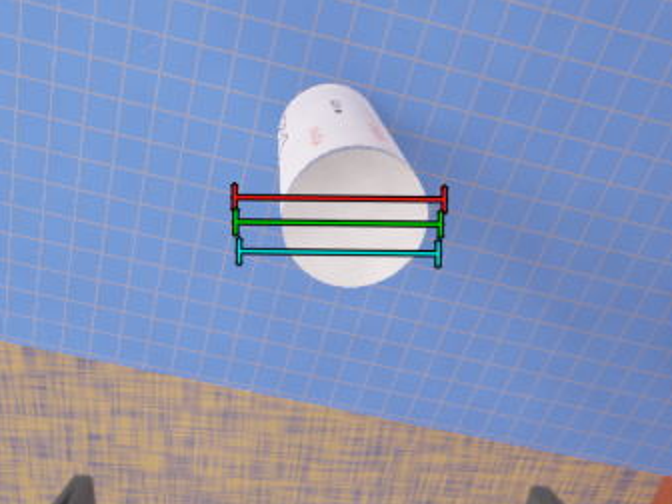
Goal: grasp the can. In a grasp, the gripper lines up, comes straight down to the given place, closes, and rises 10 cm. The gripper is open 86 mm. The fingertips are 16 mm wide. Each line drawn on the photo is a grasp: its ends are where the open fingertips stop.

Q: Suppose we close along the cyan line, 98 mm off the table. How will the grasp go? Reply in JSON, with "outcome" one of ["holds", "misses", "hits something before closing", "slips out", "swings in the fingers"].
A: {"outcome": "slips out"}
